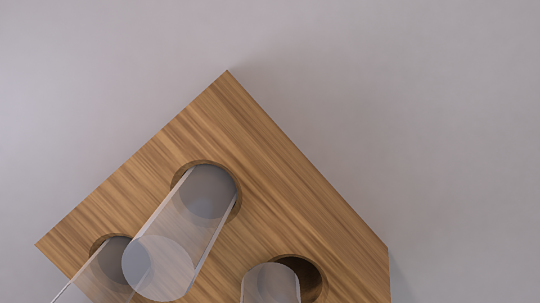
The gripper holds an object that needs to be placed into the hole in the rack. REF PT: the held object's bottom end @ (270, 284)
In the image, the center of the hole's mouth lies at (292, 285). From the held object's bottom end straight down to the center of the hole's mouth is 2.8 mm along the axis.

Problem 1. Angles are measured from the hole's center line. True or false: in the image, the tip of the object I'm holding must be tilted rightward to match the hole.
True

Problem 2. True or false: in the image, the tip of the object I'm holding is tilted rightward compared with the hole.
False

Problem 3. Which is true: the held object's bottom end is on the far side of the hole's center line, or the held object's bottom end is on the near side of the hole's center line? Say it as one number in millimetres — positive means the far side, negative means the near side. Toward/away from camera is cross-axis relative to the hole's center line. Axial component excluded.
-0.4

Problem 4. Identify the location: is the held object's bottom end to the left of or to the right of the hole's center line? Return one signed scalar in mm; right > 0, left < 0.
-6.5

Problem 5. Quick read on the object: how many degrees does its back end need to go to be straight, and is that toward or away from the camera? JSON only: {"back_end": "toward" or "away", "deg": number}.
{"back_end": "toward", "deg": 3}

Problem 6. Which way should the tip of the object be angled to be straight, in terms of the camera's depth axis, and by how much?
Away from the camera, 3°
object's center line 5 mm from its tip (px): (270, 294)
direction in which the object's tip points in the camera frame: [0.00, -0.42, 0.91]
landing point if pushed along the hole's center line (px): (271, 279)
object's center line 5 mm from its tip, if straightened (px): (267, 293)
